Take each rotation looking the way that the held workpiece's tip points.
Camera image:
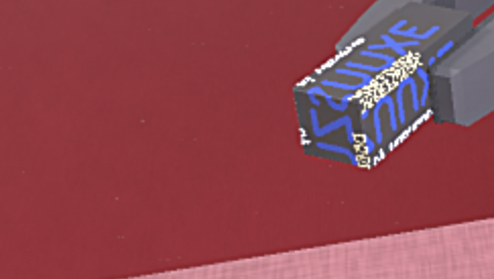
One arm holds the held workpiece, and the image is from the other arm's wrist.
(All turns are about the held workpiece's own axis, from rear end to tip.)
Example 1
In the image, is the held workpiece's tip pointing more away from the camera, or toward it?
toward
